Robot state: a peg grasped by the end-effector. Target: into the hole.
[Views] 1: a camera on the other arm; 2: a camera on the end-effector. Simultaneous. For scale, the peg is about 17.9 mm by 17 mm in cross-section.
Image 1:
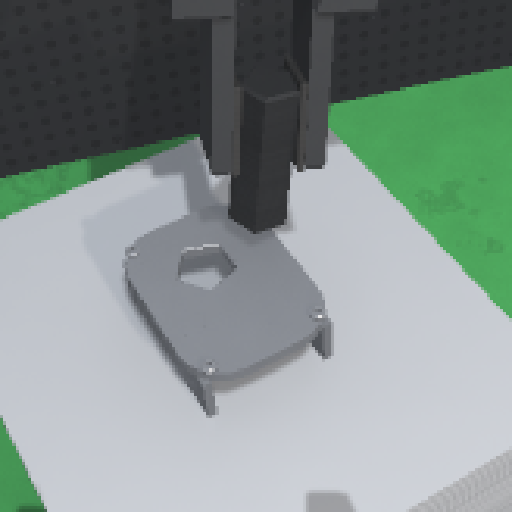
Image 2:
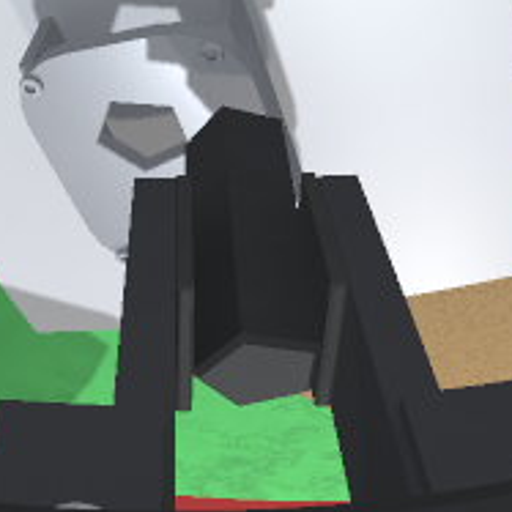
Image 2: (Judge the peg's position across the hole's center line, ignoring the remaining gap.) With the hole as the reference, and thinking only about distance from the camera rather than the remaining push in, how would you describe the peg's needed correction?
Further from the camera

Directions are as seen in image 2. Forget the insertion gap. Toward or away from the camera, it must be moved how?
Away from the camera

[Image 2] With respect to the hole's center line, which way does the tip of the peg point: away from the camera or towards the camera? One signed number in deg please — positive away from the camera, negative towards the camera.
+5

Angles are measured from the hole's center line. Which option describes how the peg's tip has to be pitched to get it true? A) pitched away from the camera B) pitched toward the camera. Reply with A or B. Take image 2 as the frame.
B

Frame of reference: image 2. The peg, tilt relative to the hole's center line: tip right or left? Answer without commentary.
left

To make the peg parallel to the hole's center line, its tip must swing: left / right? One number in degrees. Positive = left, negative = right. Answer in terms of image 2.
-7

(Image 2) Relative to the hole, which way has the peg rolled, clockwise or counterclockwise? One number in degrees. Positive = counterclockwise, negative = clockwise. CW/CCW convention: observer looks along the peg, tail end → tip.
-18

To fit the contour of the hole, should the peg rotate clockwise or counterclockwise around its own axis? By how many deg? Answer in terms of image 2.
counterclockwise, 18°
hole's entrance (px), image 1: (205, 265)
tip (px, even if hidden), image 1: (257, 216)
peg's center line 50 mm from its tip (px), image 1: (269, 82)
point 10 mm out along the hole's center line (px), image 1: (201, 244)
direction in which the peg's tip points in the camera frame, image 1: [-0.10, 0.79, 0.61]
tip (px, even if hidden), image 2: (236, 141)
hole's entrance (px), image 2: (143, 135)
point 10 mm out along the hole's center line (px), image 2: (134, 171)
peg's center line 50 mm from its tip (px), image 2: (260, 373)
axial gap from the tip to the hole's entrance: 8.6 mm
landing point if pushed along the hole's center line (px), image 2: (240, 110)
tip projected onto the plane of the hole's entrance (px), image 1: (259, 235)

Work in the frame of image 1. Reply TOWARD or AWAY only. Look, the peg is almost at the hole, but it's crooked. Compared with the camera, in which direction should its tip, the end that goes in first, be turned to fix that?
AWAY

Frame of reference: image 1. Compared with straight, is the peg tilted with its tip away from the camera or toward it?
It's tilted with its tip toward the camera.

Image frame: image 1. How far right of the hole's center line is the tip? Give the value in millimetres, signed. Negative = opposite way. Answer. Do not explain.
+17.9
